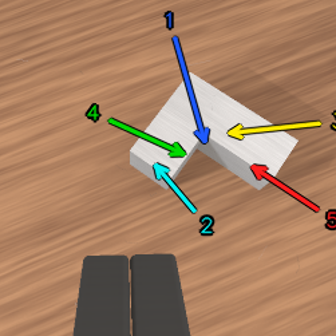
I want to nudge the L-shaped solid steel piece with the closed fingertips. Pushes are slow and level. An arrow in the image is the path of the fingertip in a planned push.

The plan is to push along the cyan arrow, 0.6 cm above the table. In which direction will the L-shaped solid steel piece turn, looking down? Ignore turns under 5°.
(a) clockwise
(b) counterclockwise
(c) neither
a
